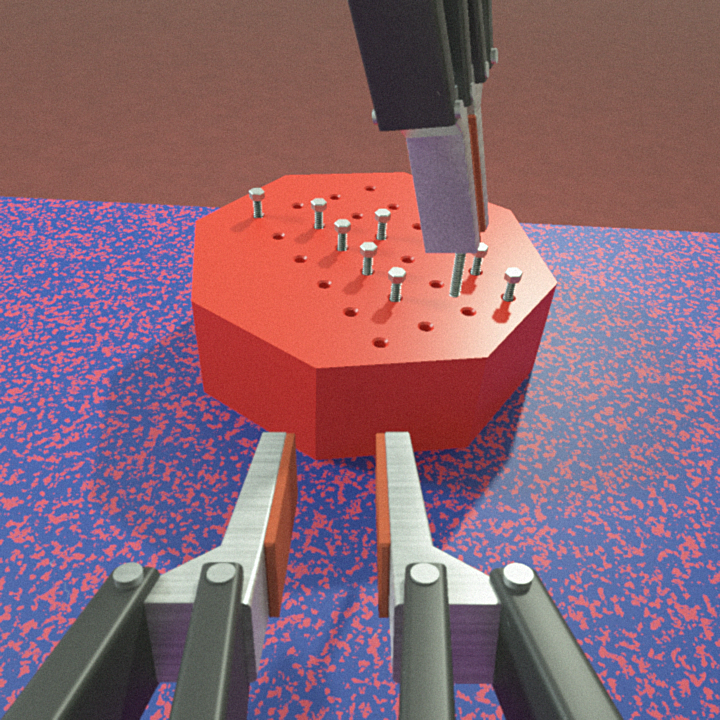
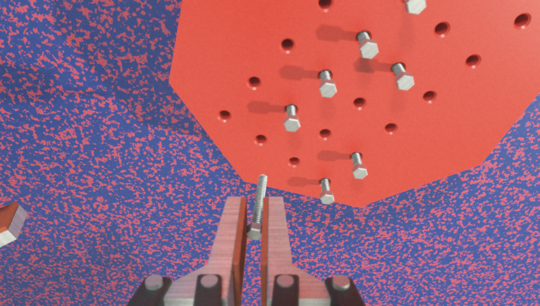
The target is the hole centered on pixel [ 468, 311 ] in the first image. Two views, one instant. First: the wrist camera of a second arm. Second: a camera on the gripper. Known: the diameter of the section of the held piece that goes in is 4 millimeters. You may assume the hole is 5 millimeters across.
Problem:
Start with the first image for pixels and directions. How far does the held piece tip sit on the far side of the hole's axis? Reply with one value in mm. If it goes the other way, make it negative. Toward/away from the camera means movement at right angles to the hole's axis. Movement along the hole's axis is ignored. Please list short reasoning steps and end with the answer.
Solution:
The first image: tip at [454, 294], hole at [468, 311]
The second image: tip at [263, 177], hole at [293, 162]
Let g be the gap along the axis, d the offset away from the first image's camera, and s the offset to the right in the first image
s ≈ -6.3 mm
In the first image it looks 5.1 mm out along the axis: 0.81 g + 0.58 d + 0.01 s = 5.1
In the second image it looks -14.2 mm across the axis (right is positive): 1.0 d + 0.04 s = -14.2
Solving: g = 16.4 mm, d = -13.9 mm
So: -13.9

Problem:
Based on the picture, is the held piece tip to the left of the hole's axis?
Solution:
Yes
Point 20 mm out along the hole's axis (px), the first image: [476, 268]
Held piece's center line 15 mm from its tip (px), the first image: [459, 261]
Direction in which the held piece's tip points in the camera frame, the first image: [-0.03, 0.71, 0.71]
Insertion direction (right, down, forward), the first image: [-0.05, 0.76, 0.65]
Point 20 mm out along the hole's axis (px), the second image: [295, 190]
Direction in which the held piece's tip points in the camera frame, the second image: [0.09, -0.62, 0.78]
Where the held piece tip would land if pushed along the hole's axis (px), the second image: [263, 154]
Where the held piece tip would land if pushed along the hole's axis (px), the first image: [448, 329]

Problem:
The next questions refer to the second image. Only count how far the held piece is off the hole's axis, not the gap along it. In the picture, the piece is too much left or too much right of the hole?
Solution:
Too much left

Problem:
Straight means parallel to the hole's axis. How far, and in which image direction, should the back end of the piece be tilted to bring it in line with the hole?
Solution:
5° to the right

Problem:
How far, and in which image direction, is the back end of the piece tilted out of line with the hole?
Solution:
5° to the left
